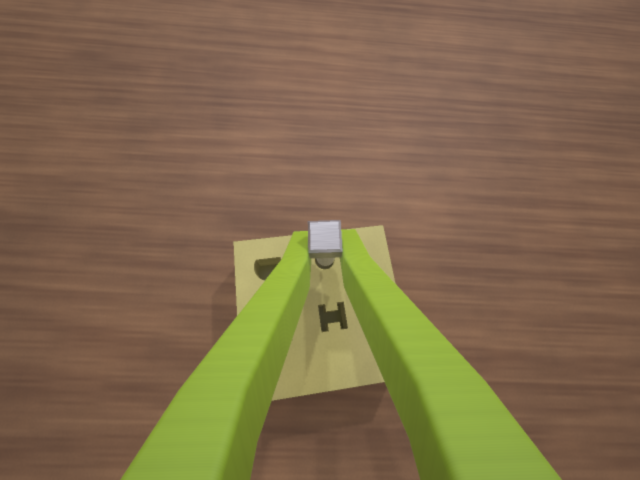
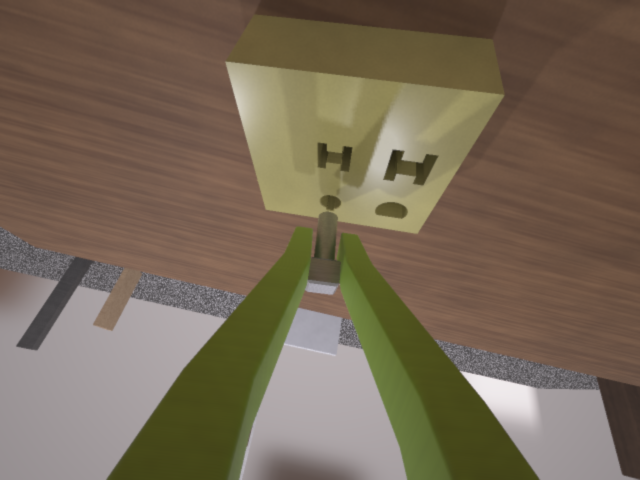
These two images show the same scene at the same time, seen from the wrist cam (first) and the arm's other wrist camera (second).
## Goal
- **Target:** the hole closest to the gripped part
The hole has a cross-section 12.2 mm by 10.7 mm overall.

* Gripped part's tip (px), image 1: (325, 256)
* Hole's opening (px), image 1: (324, 259)
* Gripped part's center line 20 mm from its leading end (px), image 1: (325, 246)
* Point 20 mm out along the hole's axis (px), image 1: (327, 250)
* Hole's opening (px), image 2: (330, 202)
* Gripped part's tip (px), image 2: (328, 216)
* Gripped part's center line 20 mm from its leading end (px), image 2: (324, 254)
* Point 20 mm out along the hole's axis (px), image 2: (323, 236)
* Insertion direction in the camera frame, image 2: [0.18, -0.86, 0.48]
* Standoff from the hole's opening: 9.3 mm
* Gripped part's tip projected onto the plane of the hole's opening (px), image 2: (331, 201)
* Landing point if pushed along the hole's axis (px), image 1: (324, 261)

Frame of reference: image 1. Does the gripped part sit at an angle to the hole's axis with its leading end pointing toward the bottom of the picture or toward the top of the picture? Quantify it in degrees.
Up, 0.4°

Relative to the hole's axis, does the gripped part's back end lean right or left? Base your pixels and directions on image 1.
Left

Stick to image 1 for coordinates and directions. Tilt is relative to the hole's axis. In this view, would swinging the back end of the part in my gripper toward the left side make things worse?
Yes

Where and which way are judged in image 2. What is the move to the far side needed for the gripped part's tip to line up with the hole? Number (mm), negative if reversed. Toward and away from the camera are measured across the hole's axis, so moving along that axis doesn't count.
0.8
